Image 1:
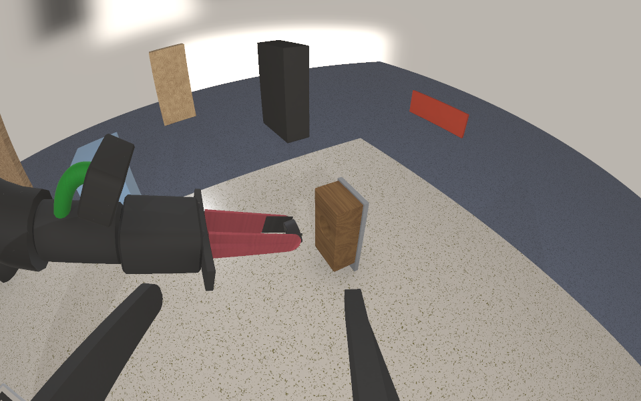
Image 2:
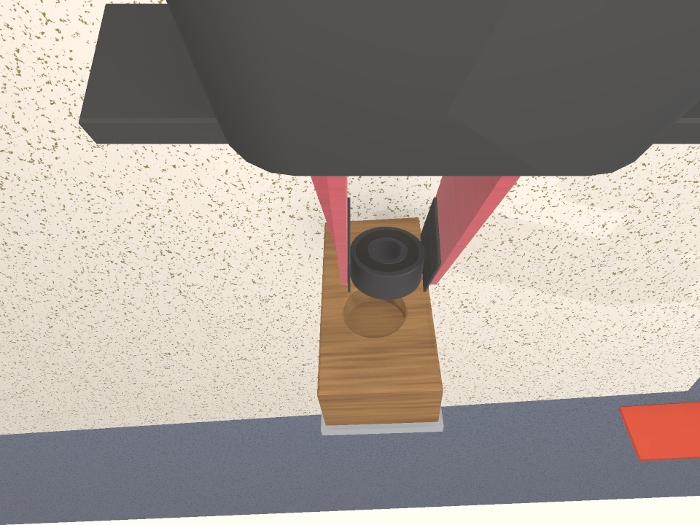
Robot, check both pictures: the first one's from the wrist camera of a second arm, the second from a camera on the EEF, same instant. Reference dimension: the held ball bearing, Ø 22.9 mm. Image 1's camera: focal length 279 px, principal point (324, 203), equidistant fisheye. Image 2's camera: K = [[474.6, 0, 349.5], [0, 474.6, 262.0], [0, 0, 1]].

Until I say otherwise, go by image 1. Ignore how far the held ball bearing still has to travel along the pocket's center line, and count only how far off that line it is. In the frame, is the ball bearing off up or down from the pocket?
up
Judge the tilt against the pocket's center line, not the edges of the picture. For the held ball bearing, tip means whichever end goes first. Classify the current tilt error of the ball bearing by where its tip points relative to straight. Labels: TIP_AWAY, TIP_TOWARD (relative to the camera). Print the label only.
TIP_TOWARD
